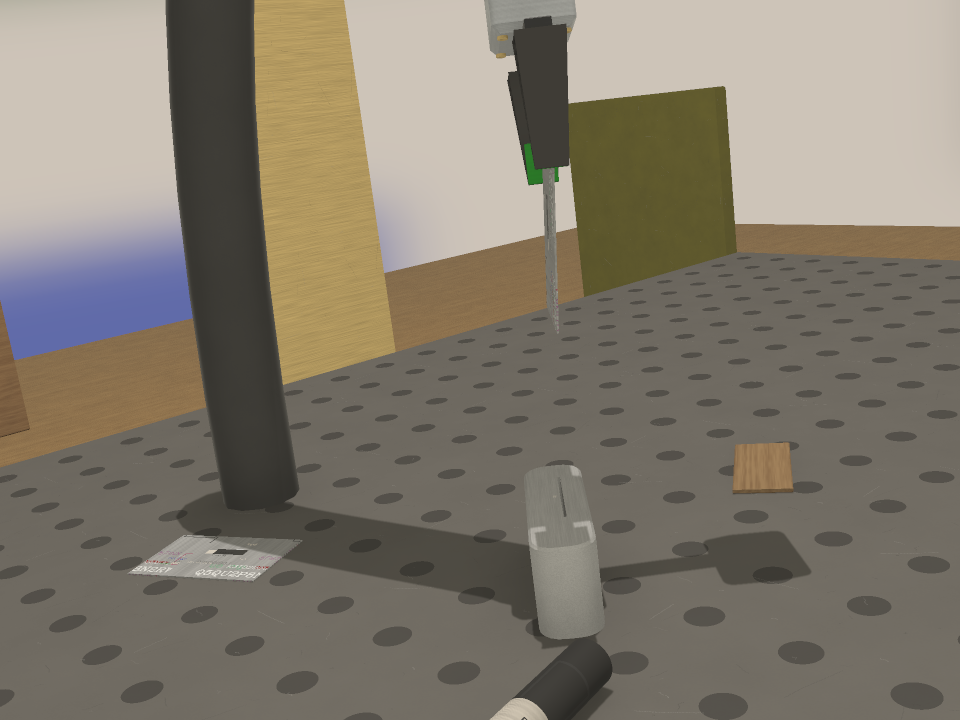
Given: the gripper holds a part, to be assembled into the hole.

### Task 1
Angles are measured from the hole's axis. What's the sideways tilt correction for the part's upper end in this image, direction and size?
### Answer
Left, 4°
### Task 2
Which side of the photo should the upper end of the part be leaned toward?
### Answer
The left.
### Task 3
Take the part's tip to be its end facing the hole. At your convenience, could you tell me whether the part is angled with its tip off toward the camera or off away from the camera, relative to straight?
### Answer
Away
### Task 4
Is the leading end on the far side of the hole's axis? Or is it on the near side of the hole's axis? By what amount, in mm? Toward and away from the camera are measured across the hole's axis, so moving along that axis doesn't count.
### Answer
2 mm to the far side
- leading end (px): x=552, y=319
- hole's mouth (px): x=561, y=495
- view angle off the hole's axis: 69°
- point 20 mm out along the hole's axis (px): x=557, y=458
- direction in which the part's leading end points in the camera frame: [0.05, 0.96, 0.27]
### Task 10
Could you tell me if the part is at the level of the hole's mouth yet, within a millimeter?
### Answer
no
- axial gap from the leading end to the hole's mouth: 90 mm
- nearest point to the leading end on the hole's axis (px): x=541, y=321
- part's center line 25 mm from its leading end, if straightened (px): x=546, y=268
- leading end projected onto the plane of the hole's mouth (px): x=571, y=493
